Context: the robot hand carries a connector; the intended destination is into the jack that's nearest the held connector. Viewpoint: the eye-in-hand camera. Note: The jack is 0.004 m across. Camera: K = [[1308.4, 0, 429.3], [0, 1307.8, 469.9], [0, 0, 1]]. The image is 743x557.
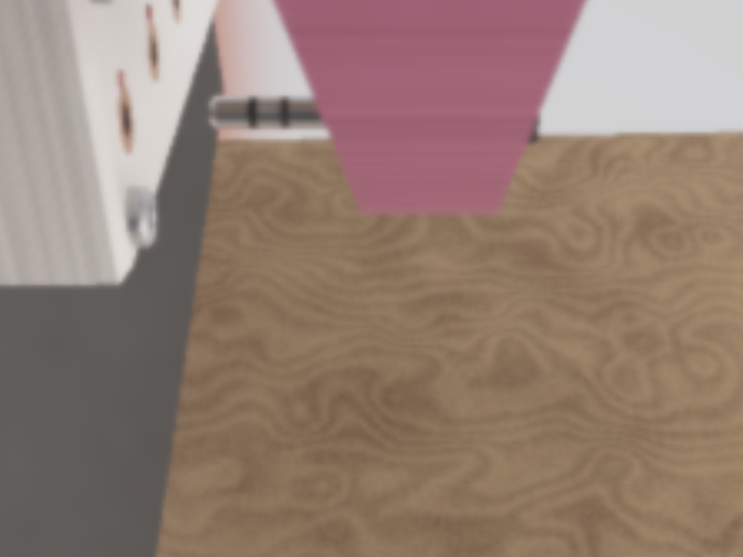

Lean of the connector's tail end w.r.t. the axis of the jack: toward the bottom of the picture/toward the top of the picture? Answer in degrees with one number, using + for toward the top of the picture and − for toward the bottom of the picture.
-1
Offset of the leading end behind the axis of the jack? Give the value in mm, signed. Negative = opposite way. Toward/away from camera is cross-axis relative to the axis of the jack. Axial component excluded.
-0.1
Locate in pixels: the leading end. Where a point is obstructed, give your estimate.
[212, 113]
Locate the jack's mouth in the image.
[126, 120]
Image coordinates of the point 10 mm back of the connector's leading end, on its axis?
[302, 113]
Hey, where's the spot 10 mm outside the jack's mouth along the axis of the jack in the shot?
[216, 118]
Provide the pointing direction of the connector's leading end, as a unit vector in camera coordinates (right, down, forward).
[-1.00, 0.00, 0.00]
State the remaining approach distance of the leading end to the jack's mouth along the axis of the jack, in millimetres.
9.6 mm
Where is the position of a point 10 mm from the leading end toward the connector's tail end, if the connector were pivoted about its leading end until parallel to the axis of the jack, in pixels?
[302, 111]
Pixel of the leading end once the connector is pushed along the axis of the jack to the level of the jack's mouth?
[125, 114]
